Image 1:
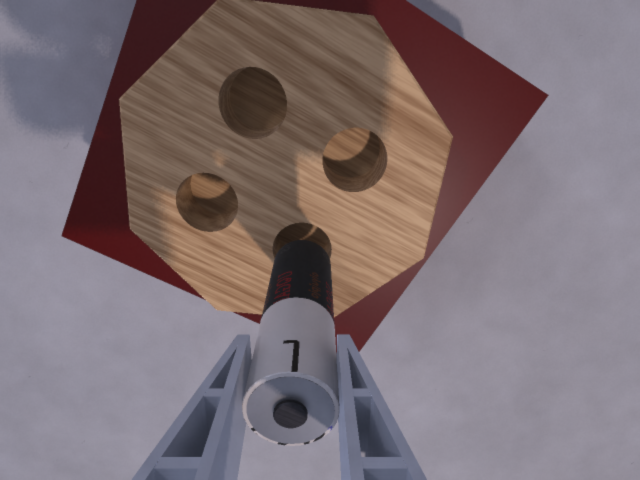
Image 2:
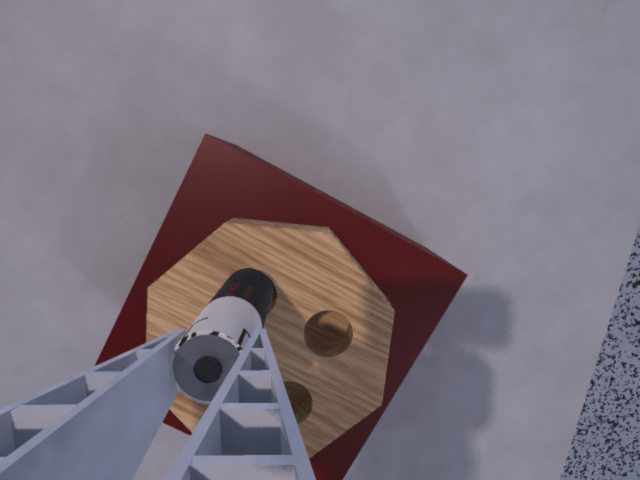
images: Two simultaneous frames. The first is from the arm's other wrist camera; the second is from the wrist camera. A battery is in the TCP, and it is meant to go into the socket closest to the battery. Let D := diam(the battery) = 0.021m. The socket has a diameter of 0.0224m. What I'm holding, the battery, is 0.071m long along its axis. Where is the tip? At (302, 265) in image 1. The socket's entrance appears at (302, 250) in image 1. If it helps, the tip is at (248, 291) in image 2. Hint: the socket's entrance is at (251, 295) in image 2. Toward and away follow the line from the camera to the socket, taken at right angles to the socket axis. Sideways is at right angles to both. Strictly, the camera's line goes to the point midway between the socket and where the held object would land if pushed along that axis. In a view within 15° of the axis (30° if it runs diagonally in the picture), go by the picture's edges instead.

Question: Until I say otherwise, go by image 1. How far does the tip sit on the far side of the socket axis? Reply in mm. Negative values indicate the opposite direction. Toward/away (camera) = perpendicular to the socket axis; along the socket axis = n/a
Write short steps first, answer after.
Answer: Image 1: tip at (302, 265), socket at (302, 250)
Image 2: tip at (248, 291), socket at (251, 295)
Let g be the gap along the axis, d the offset away from image 1's camera, and s the offset to the right in image 1
s ≈ 0.5 mm
In image 1 it looks 5.7 mm out along the axis: 0.43 g + 0.9 d = 5.7
In image 2 it looks -0.7 mm out along the axis: 0.32 g - 0.87 d + 0.39 s = -0.7
Solving: g = 6.3 mm, d = 3.3 mm
Answer: 3.3
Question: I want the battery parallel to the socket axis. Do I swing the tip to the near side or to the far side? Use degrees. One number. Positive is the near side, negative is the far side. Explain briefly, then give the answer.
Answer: If it were straight, the battery would be seen about 27° from end-on
It's seen about 27° from end-on
Its tail end leans 27 - 27 = 0°
Answer: 0
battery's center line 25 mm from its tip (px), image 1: (299, 301)
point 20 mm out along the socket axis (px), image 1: (300, 275)
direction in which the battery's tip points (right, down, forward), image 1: [0.01, -0.40, 0.92]
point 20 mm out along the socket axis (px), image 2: (244, 309)
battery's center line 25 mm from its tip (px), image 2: (238, 311)
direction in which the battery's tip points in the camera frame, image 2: [-0.01, -0.18, 0.98]
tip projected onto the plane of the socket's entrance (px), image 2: (251, 287)
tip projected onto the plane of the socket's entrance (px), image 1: (302, 258)
